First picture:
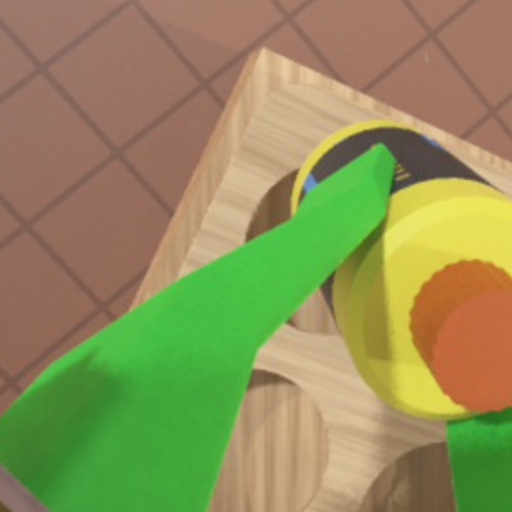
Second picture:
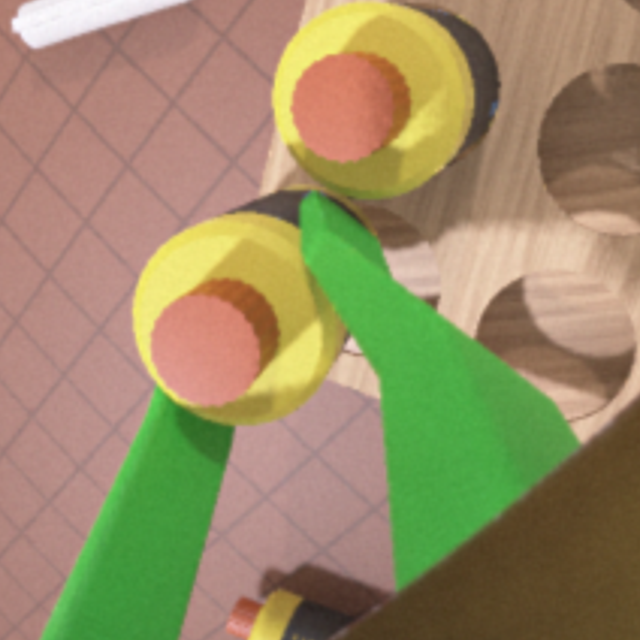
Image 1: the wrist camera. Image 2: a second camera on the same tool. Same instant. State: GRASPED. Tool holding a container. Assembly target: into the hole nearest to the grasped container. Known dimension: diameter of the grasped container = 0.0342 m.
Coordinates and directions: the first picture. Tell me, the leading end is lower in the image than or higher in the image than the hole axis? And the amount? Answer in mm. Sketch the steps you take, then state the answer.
Leading end at (374, 199), hole at (334, 248)
Gap along the axis ≈ 4.4 mm
Pushed straight in, it lands at (370, 197)
Its miss has a component of 49.5 px toward the top of the picture
Scale that way ≈ 4.78 px/mm
Offset = 49.5 / 4.78 = 10.4 mm
So: Higher, 10.4 mm
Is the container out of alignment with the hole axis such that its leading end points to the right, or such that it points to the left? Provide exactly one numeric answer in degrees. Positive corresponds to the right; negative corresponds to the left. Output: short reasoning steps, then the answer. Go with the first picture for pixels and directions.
Leading end at (374, 199)
50 mm back along its center line: (444, 288)
If it were straight, that would be at (429, 241)
The difference has a component of 15.4 px to the right
At about 6.35 px/mm, that's 15.4 / 6.35 = 2.4 mm
Its back end leans asin(2.4 / 50) = 3° that way, so its leading end points to the left
So: -3
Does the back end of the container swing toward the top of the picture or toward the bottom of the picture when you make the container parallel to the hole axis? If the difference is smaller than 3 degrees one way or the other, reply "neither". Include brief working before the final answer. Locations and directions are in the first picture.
Leading end at (374, 199)
50 mm back along its center line: (444, 288)
If it were straight, that would be at (429, 241)
The difference has a component of 48.3 px toward the bottom of the picture
At about 6.49 px/mm, that's 48.3 / 6.49 = 7.4 mm
Its back end leans asin(7.4 / 50) = 9° that way, so its leading end points toward the top of the picture
So: Up
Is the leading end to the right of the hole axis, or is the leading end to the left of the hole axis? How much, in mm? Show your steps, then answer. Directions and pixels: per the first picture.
Leading end at (374, 199), hole at (334, 248)
Gap along the axis ≈ 4.4 mm
Pushed straight in, it lands at (370, 197)
Its miss has a component of 36.4 px to the right
Scale that way ≈ 4.78 px/mm
Offset = 36.4 / 4.78 = 7.6 mm
So: Right, 7.6 mm
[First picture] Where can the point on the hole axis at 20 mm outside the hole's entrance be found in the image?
(348, 267)
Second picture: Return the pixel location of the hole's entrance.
(362, 282)
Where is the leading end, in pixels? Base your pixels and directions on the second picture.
(308, 259)
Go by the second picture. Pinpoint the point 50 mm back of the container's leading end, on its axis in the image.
(247, 313)
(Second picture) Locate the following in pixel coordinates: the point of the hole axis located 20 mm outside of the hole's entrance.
(334, 308)
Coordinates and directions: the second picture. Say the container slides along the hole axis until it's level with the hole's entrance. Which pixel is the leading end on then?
(314, 254)
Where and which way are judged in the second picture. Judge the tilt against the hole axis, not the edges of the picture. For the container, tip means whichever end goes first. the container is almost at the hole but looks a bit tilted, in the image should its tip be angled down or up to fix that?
its tip should be angled up.
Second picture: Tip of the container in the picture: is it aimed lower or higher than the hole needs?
lower
